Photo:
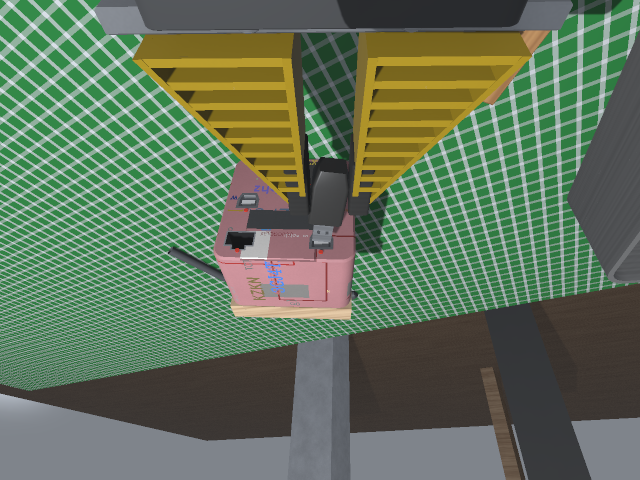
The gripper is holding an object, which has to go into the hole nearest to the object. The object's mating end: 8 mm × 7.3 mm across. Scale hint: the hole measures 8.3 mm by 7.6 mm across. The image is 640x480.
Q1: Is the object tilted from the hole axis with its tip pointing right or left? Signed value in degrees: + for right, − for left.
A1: -8

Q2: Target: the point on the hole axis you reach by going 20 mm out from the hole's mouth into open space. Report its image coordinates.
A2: (320, 209)

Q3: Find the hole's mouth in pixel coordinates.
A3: (321, 240)

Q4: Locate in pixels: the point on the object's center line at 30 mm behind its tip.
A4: (330, 180)

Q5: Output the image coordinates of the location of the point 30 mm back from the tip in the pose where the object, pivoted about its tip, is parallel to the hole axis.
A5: (320, 186)

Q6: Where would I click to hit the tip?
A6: (321, 235)

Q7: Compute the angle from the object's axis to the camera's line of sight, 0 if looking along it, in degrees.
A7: 45°

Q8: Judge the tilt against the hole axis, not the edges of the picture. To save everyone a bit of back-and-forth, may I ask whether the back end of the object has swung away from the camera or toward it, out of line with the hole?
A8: Away

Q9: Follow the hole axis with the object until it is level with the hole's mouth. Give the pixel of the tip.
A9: (321, 240)

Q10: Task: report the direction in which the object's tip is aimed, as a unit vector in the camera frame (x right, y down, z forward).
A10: [-0.12, 0.69, 0.72]

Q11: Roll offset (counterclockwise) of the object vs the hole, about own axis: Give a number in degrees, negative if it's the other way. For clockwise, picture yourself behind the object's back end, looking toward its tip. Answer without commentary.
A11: 1

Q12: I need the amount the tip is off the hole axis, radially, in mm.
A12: 0.0 mm
